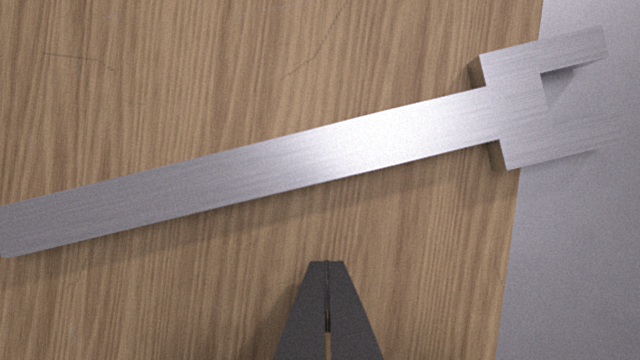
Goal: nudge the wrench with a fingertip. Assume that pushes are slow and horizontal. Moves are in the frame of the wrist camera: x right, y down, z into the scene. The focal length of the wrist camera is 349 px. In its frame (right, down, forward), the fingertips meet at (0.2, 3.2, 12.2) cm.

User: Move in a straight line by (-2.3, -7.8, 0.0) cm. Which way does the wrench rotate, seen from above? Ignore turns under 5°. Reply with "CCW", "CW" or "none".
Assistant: CW

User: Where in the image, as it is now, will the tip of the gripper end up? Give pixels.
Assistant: (261, 46)

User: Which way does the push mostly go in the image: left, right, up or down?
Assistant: up

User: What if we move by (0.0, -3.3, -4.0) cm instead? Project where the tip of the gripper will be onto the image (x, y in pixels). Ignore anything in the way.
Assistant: (330, 173)

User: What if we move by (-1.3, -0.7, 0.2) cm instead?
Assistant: (290, 249)

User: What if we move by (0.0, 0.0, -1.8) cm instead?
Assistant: (328, 286)

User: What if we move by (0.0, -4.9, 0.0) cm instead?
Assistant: (326, 129)

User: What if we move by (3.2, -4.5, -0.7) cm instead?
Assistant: (425, 138)
